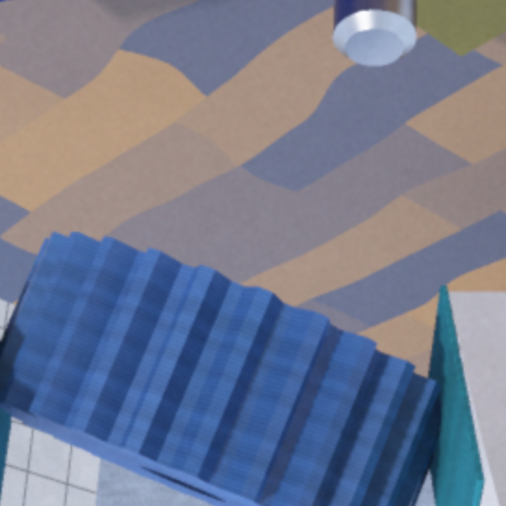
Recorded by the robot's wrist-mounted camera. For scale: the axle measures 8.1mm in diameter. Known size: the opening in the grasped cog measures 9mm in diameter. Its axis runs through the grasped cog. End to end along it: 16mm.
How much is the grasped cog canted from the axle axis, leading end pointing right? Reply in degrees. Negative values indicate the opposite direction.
+20

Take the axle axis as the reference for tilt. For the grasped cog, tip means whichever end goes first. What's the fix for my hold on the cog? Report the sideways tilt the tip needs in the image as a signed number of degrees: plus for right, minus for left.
-20°

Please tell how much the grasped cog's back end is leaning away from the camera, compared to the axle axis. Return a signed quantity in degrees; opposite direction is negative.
+16

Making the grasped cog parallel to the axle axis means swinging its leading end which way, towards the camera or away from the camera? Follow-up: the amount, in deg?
16° away

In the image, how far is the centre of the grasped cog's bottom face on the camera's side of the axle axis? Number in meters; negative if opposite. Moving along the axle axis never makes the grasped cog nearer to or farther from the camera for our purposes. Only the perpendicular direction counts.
-0.0111

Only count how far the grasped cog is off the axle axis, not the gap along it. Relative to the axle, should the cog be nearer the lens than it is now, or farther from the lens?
Nearer

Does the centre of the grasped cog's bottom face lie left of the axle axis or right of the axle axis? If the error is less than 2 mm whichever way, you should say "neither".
left

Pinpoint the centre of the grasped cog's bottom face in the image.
(248, 328)

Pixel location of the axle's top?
(374, 47)

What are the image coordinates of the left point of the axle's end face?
(344, 46)

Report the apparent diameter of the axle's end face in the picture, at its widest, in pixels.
59

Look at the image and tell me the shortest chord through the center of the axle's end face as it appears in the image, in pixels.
37

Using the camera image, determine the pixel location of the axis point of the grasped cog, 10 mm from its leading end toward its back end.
(208, 422)

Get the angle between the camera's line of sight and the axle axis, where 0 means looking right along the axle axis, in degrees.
52

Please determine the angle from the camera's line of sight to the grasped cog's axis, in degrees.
81

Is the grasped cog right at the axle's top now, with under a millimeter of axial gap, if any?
no

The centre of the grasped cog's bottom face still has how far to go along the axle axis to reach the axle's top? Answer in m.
0.0252 m

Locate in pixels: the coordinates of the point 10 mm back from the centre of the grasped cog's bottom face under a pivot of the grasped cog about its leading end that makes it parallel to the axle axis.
(242, 422)
